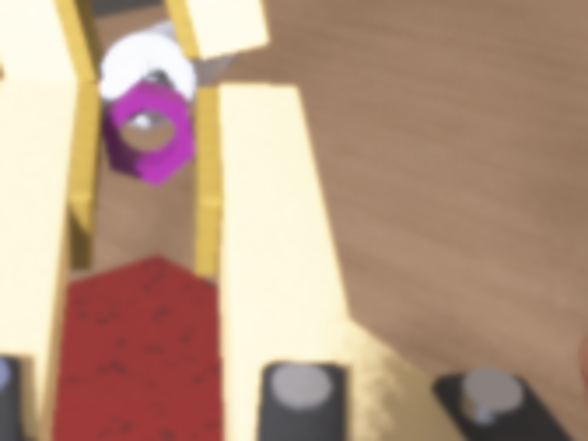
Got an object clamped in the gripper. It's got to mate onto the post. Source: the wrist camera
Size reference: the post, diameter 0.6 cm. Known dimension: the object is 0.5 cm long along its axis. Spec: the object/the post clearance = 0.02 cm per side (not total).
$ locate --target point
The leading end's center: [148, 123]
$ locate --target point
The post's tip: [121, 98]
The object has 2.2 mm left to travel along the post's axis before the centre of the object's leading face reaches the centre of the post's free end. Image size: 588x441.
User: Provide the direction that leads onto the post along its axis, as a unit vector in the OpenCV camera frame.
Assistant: [0.13, -0.07, 0.99]
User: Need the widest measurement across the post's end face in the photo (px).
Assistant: 50 px
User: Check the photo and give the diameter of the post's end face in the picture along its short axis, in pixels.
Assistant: 49 px
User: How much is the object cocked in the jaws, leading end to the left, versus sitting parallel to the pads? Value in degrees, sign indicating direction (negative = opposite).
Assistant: 0
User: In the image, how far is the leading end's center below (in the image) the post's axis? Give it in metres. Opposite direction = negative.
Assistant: +0.0026
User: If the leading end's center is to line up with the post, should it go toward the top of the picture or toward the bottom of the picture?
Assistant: Up
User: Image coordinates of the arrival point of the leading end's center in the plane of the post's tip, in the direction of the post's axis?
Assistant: [150, 121]
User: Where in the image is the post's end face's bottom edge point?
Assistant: [121, 123]
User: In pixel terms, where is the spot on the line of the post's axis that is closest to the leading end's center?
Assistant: [118, 100]
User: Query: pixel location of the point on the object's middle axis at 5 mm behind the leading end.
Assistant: [147, 138]
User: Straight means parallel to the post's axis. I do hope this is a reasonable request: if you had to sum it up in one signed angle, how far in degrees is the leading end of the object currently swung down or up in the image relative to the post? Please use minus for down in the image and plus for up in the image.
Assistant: +10°
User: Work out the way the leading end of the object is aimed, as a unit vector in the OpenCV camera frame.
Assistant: [0.00, -0.25, 0.97]
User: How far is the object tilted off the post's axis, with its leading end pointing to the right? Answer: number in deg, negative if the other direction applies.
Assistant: -8
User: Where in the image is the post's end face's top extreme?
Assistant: [121, 73]
